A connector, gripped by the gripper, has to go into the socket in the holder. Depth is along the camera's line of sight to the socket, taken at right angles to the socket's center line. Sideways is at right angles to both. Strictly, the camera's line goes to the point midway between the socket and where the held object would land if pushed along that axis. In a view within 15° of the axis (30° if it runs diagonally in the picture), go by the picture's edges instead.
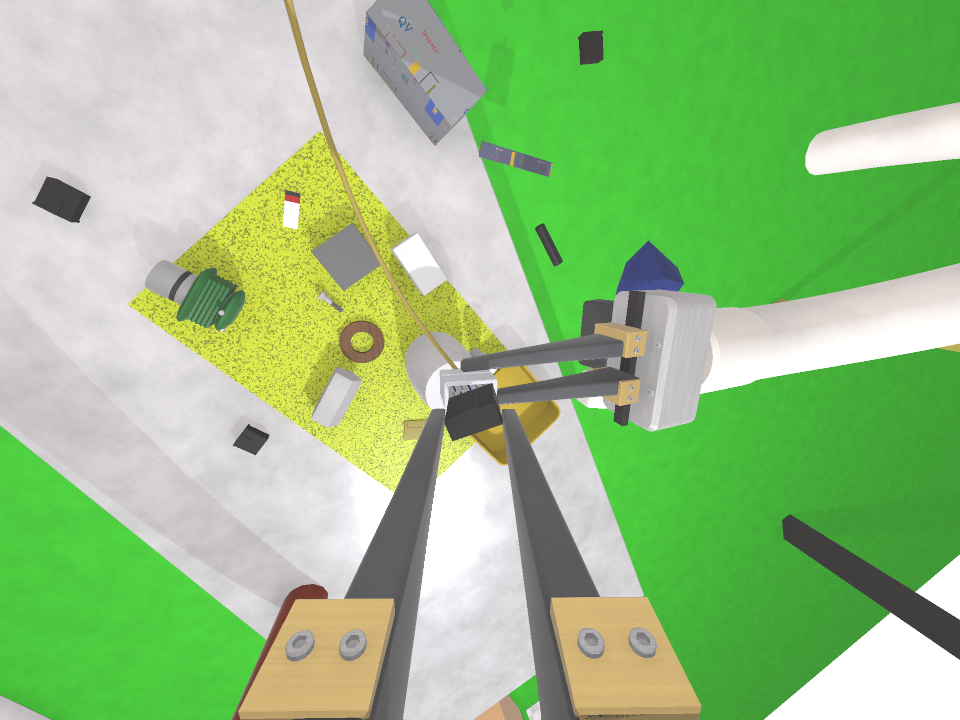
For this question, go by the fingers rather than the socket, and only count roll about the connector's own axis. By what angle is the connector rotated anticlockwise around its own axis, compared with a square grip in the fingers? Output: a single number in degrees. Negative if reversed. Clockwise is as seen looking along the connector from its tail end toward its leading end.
21
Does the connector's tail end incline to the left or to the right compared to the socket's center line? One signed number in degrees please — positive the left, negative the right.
11
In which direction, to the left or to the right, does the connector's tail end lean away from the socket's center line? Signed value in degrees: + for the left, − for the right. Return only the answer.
11
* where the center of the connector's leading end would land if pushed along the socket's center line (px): (471, 394)
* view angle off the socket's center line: 25°
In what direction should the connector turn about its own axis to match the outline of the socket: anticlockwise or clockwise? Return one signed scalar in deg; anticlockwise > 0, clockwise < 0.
-21
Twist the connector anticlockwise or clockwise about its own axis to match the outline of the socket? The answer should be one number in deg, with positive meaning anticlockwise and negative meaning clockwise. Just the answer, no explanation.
-21
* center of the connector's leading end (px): (473, 399)
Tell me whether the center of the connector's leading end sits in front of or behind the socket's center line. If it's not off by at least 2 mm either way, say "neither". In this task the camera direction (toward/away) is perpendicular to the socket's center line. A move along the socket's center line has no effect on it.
neither
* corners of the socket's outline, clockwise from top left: (448, 386), (493, 383), (493, 402), (448, 406)
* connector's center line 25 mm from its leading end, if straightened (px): (484, 420)
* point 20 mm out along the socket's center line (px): (479, 409)
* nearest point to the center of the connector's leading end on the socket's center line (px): (473, 399)
